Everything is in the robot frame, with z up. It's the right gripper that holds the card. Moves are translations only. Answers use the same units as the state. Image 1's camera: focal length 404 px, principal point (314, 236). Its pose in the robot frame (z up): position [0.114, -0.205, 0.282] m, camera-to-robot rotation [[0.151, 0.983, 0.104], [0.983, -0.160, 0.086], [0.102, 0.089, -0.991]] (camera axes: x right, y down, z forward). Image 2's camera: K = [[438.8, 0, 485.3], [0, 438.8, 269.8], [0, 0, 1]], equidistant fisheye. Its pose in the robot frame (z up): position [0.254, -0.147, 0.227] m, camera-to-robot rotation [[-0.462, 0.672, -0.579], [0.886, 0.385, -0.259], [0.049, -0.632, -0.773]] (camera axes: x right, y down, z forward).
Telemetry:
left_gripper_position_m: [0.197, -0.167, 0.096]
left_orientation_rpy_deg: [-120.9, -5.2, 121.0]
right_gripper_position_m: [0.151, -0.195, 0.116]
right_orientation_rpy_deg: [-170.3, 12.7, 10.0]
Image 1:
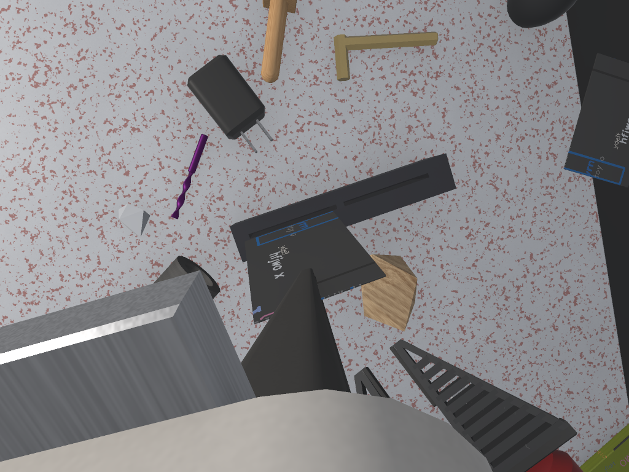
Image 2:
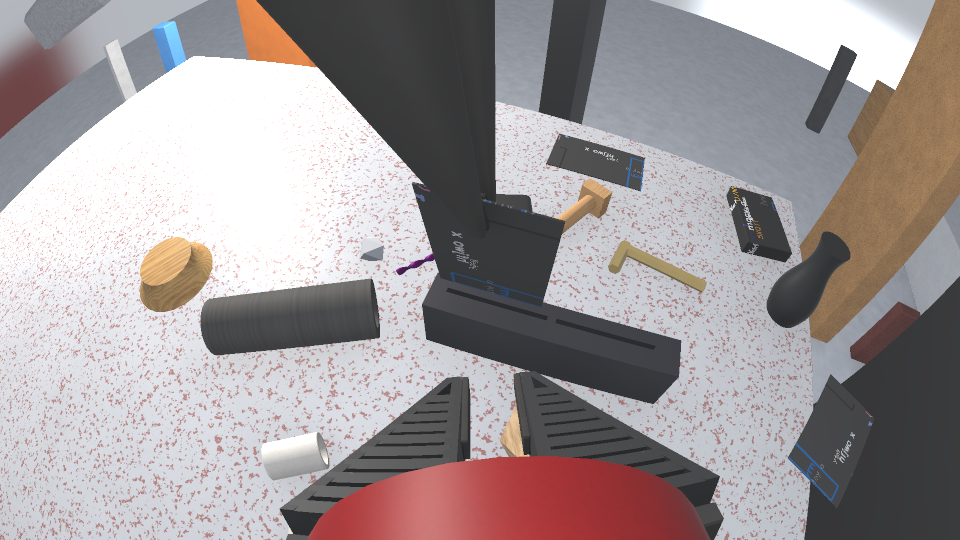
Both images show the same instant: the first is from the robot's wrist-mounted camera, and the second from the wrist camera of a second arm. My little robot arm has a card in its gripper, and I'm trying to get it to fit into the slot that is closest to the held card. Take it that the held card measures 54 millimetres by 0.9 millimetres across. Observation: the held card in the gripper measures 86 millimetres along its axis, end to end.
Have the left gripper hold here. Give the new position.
[0.197, -0.167, 0.096]
